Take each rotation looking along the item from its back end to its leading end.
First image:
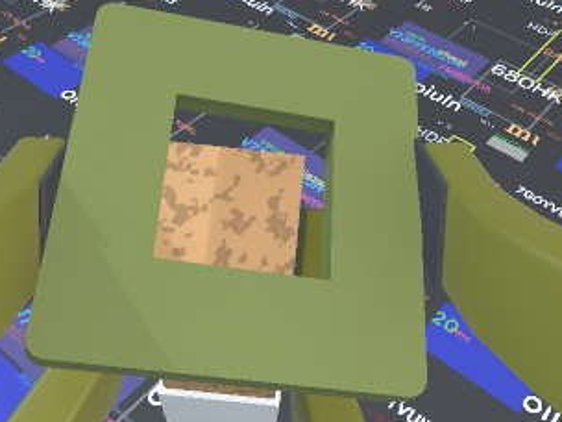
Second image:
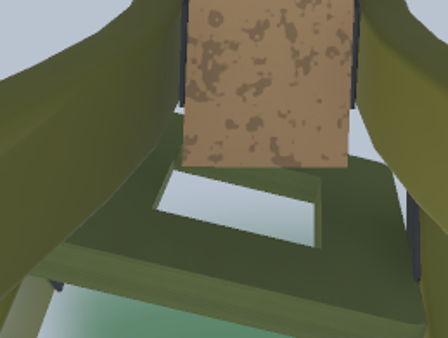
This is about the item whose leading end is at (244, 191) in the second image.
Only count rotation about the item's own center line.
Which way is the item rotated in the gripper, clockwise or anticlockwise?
clockwise

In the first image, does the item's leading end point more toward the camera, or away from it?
away

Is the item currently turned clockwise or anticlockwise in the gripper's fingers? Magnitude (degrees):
3.4 degrees clockwise
